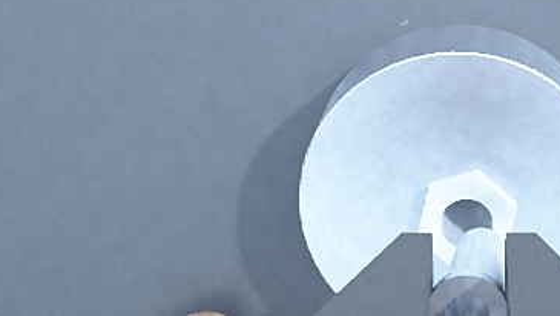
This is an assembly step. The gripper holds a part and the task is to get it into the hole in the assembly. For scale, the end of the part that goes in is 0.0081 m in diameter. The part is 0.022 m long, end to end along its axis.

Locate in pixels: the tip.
(481, 254)

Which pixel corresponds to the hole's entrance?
(466, 223)

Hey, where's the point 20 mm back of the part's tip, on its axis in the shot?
(468, 312)

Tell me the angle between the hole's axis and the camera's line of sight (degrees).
30°

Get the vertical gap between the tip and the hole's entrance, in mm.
7.1 mm

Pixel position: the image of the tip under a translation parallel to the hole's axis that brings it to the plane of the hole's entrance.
(481, 229)

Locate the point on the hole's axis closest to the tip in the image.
(465, 248)

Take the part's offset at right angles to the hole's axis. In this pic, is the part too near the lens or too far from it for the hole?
Too far

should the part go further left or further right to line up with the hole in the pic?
further left

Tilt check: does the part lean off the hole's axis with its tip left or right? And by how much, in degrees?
right, 5°

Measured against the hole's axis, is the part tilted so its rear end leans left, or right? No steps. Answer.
left

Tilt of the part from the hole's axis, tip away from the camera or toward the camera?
away

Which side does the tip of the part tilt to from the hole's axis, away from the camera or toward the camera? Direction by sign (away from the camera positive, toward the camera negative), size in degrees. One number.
11

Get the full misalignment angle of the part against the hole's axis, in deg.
12°
